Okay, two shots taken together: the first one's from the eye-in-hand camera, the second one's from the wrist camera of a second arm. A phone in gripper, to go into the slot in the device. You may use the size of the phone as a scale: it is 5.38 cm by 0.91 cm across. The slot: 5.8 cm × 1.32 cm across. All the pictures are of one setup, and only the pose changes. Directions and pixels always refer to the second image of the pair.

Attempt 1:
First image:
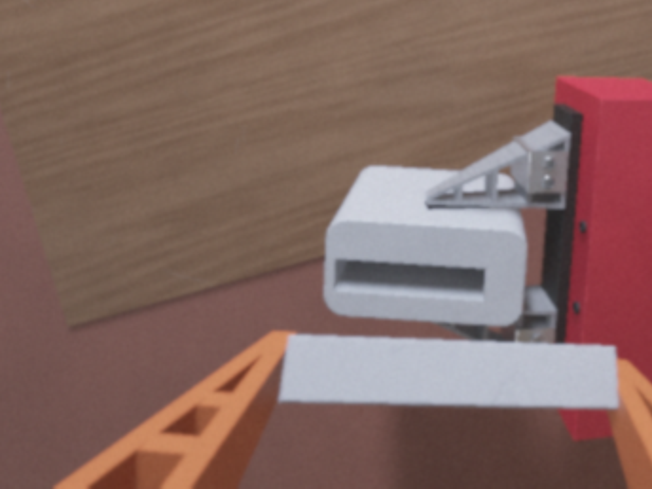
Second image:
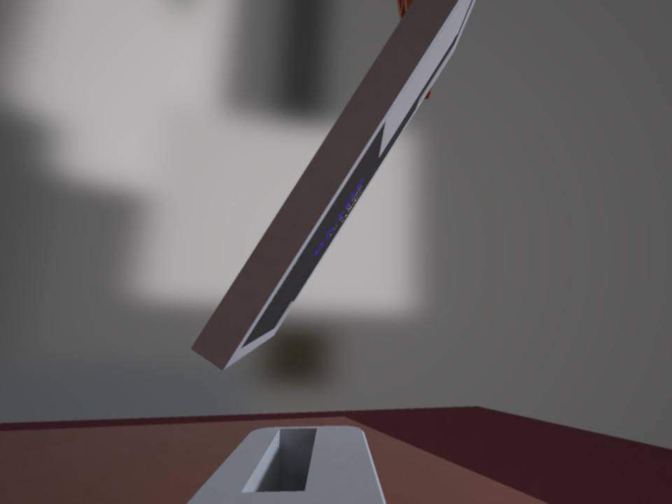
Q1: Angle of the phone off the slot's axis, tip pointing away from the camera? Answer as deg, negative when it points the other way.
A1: 16.7

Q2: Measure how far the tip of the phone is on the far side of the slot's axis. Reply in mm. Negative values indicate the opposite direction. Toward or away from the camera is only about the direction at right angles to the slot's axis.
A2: 2.5

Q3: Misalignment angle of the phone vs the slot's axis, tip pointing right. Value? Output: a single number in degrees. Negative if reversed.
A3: -31.0

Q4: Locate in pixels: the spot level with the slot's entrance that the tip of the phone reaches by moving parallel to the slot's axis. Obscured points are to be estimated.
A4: x=237, y=452

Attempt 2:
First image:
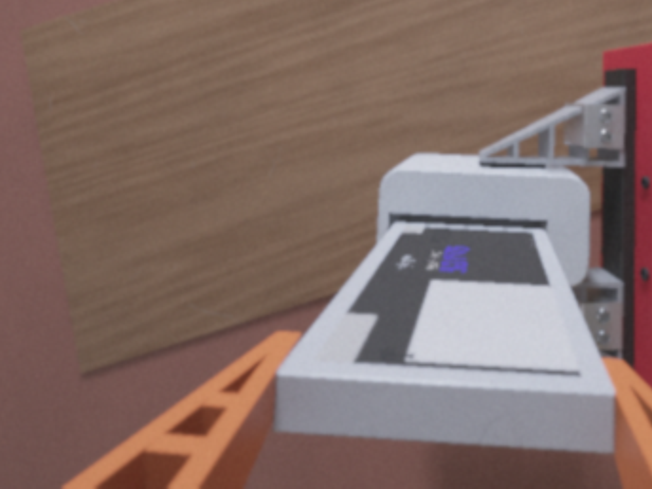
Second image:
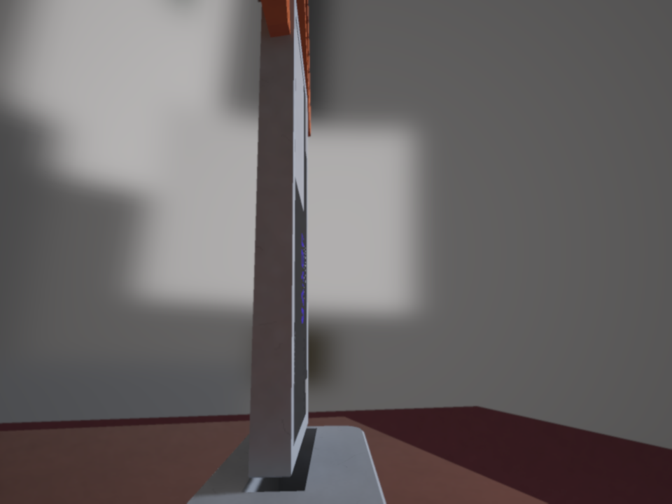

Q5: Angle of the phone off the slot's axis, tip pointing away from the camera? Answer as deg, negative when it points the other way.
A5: 0.0

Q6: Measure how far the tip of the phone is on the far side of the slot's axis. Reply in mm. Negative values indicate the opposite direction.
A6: -0.7

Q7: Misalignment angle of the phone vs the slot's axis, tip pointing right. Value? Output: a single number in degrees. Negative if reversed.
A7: 0.0

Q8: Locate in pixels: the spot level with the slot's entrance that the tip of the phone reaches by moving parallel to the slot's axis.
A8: x=285, y=452

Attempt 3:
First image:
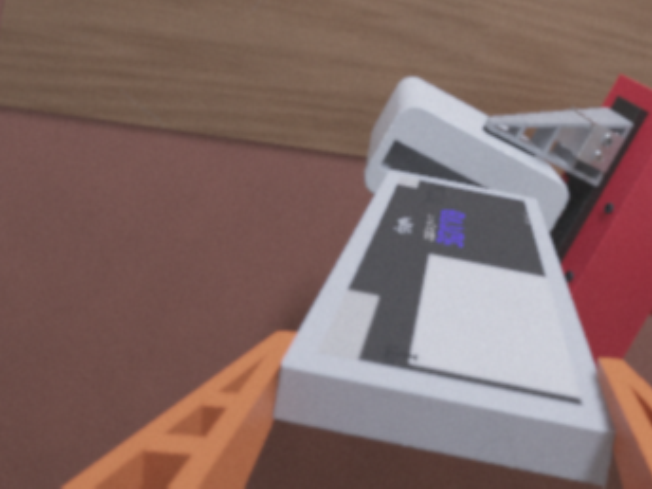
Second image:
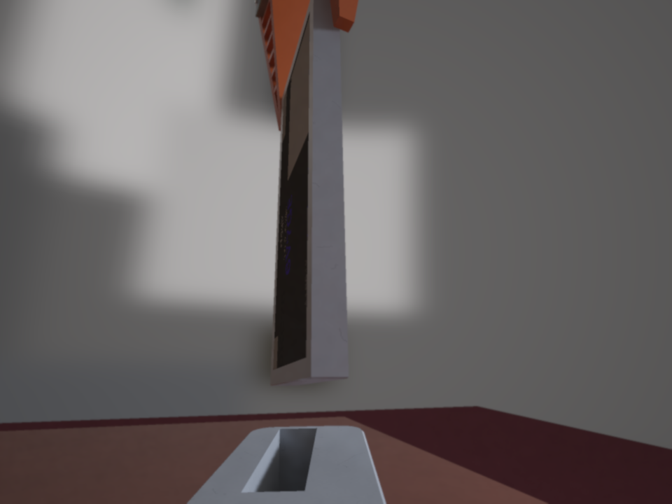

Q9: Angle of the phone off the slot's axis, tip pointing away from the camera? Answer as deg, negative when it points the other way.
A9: -7.9

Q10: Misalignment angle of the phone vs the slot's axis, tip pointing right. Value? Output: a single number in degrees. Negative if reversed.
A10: -0.9

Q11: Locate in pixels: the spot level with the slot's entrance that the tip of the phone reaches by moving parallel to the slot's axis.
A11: x=301, y=451

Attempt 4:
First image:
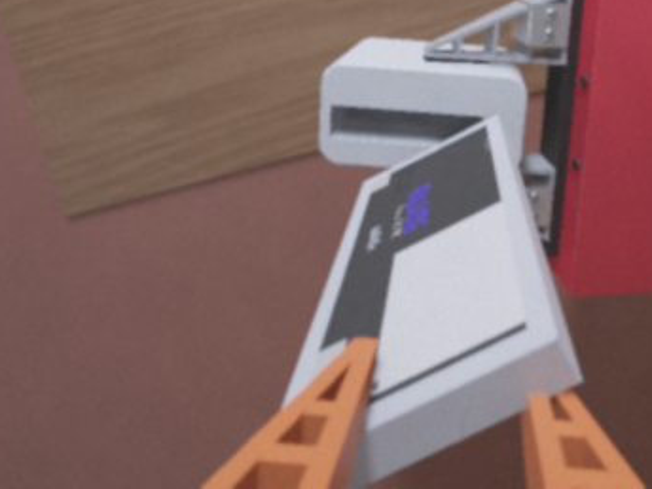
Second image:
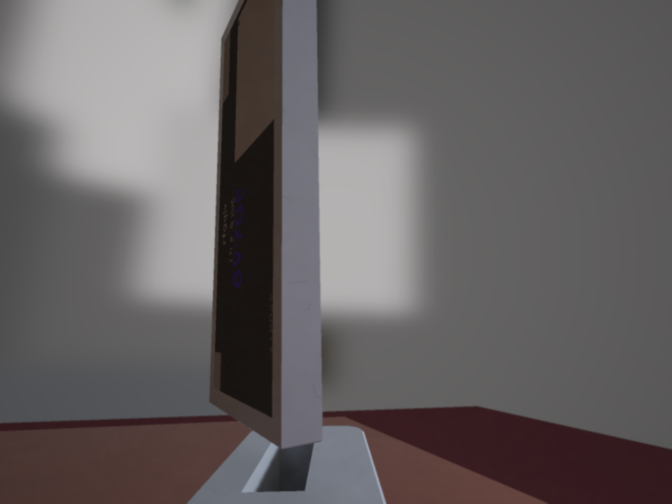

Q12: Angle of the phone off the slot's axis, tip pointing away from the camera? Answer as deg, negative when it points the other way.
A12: 2.6

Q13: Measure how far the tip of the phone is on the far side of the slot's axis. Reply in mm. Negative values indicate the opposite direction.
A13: -11.4

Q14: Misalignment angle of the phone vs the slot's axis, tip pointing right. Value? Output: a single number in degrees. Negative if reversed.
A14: 0.6

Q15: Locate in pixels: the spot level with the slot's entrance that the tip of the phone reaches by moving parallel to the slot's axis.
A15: x=253, y=467

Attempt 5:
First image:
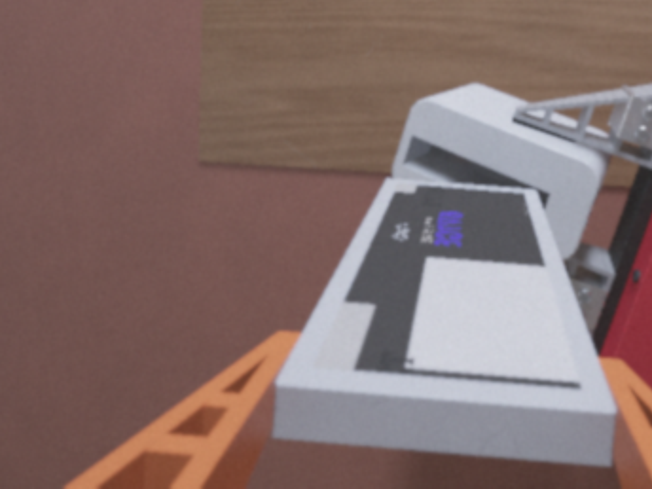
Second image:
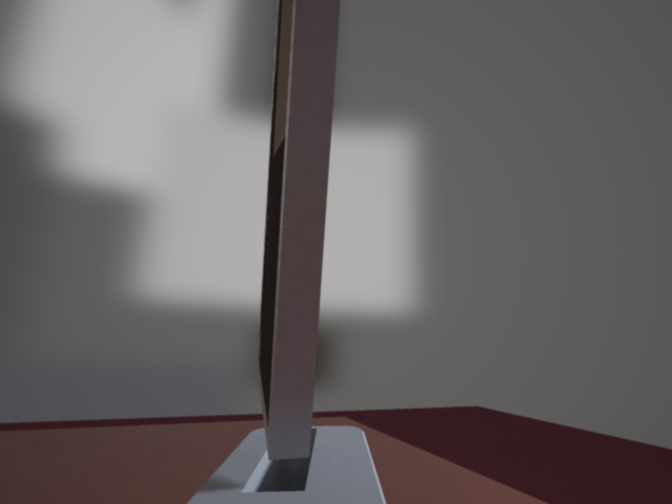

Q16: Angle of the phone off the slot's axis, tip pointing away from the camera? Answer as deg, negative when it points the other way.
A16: 17.1

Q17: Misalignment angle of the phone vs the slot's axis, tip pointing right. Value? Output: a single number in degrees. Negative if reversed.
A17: -2.8

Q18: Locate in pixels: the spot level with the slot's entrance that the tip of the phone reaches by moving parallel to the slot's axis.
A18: x=276, y=452

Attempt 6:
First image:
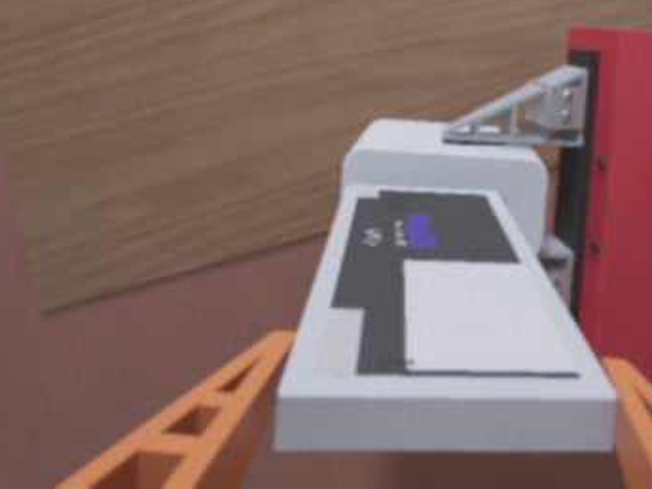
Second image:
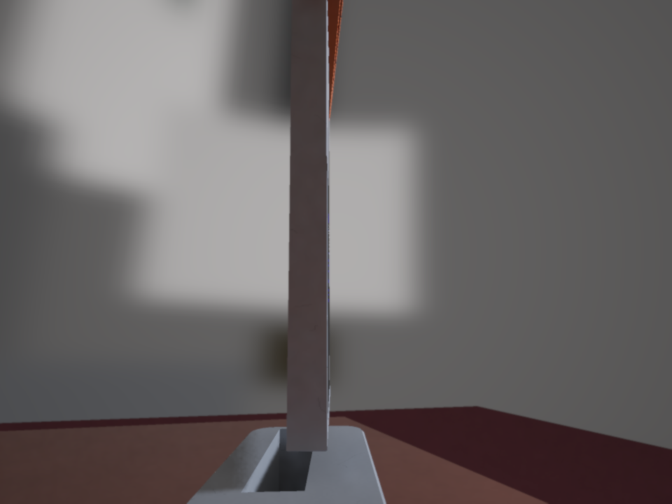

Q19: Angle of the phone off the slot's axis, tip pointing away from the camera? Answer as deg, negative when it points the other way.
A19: 4.5

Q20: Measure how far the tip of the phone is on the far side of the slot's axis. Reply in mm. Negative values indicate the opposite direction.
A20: 1.8

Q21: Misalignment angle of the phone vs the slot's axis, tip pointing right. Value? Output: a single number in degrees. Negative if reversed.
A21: -0.4

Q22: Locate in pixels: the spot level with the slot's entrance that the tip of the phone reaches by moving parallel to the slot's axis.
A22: x=313, y=449
